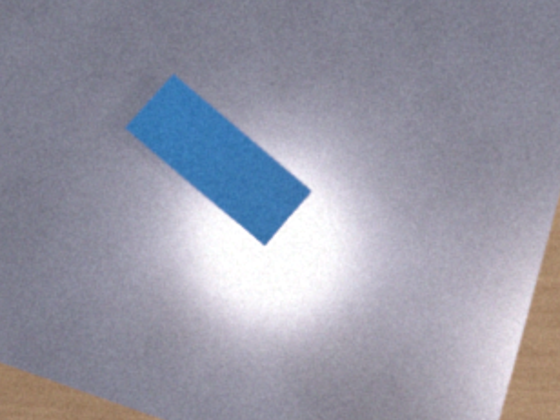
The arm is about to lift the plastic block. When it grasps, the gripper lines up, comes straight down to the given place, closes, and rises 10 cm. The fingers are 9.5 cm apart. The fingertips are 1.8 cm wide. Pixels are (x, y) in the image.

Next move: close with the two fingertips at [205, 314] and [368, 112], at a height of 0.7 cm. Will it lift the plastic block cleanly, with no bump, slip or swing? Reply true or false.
true
